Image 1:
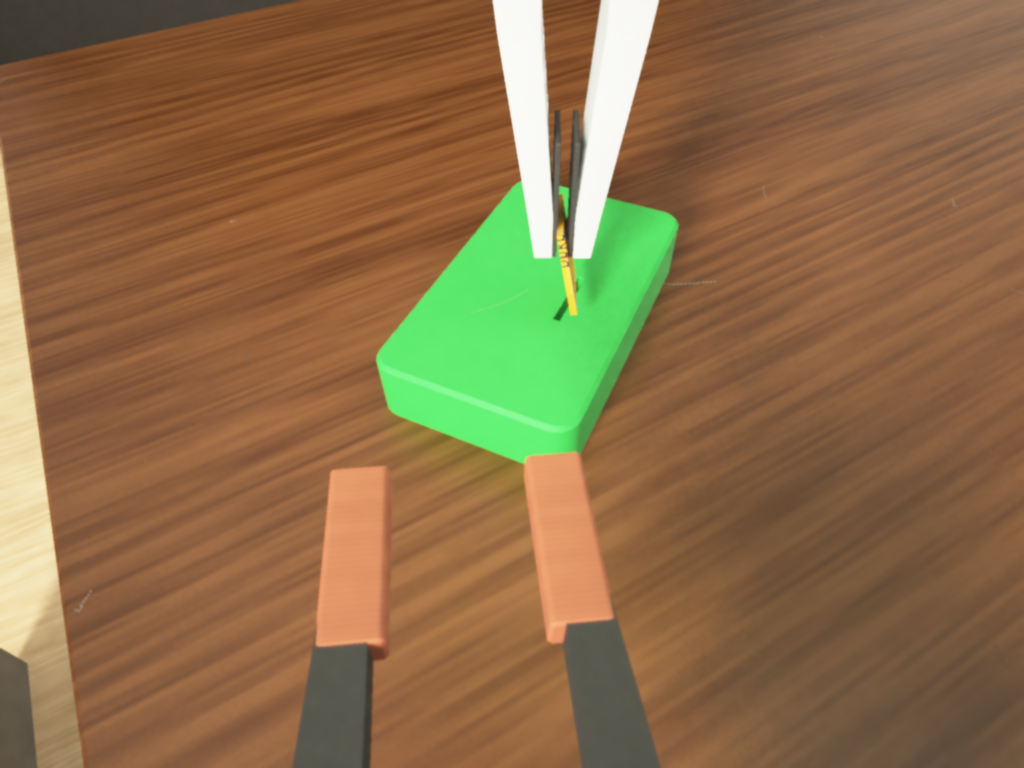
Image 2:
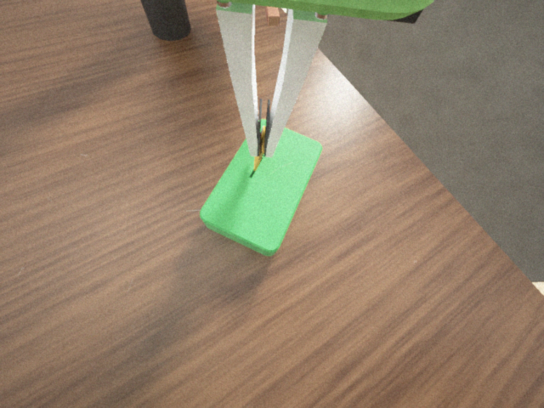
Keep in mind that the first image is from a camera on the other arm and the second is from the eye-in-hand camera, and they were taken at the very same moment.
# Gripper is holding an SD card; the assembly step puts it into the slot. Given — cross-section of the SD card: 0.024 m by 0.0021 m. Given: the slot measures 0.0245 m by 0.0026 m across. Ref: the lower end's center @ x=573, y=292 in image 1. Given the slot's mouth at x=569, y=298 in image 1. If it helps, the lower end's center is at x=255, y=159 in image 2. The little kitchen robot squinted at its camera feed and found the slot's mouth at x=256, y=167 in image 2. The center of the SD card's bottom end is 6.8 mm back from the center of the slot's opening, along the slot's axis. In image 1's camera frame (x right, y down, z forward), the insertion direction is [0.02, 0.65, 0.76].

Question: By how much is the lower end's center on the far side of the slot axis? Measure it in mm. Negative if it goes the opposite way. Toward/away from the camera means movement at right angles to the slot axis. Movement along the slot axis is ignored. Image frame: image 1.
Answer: -4.5
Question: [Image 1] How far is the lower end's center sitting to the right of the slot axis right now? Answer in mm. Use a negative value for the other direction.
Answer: 1.2
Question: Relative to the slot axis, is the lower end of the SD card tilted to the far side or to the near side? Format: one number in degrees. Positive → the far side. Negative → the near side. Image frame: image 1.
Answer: -2
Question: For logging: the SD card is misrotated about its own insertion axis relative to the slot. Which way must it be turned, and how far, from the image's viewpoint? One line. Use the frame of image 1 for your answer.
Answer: clockwise 23 degrees
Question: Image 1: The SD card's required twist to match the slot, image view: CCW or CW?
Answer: CW
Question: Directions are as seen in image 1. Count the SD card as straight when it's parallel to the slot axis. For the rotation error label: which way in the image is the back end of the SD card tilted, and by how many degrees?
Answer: Left, 11°
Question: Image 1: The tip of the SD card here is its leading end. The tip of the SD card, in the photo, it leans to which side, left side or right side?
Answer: right
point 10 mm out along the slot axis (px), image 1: x=570, y=276
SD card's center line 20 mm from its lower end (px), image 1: x=565, y=245
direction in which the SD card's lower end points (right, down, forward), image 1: [0.20, 0.68, 0.71]
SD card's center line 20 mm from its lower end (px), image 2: x=260, y=147
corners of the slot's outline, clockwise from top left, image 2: x=260, y=156, x=263, y=157, x=251, y=178, x=248, y=177
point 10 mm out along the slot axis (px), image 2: x=256, y=161
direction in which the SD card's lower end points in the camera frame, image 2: [-0.27, 0.30, 0.92]
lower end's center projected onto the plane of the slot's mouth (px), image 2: x=255, y=163
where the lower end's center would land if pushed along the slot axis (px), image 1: x=572, y=307
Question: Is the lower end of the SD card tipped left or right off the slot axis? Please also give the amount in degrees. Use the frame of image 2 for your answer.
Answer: 10° left
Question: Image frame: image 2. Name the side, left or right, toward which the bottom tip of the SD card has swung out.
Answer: left
